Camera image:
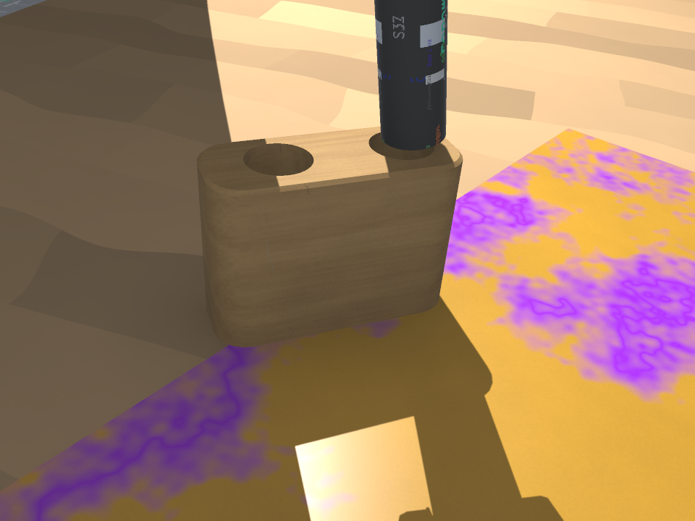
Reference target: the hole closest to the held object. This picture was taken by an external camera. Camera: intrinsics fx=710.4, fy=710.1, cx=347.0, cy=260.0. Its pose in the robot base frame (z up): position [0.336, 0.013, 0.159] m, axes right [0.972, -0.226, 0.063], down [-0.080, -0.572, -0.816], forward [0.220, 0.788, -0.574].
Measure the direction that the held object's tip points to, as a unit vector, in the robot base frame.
[0.14, 0.01, -0.99]
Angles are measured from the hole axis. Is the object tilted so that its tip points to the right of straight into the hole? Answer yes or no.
yes
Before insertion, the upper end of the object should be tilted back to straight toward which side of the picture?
Right
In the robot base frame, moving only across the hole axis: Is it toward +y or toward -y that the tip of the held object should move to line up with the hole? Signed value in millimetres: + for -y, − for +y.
0.0
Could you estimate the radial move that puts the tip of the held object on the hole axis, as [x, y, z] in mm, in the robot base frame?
[-3.6, 0.0, 0.0]
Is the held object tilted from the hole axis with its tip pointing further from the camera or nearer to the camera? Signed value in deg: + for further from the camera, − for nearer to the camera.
+3
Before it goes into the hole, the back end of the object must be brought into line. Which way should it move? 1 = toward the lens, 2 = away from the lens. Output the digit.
2
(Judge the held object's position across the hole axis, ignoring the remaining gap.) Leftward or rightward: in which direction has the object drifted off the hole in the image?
Rightward
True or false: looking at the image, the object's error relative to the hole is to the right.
True
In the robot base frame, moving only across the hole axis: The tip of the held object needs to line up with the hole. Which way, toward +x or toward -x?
-x
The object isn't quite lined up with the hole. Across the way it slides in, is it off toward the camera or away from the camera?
away
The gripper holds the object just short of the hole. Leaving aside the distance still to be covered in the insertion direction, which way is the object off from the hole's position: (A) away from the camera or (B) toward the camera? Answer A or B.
A
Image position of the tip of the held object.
(413, 135)
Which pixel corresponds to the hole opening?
(401, 144)
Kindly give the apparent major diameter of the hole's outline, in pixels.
66 px
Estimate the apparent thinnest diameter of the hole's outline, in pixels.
29 px
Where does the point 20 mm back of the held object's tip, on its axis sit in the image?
(412, 76)
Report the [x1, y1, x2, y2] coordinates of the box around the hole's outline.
[368, 130, 434, 159]
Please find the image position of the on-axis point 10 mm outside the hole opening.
(404, 116)
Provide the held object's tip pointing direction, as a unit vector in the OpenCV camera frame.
[0.07, 0.79, 0.61]
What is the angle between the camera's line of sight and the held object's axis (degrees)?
62°
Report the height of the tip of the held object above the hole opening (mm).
3.2 mm
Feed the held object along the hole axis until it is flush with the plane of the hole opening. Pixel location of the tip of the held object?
(412, 144)
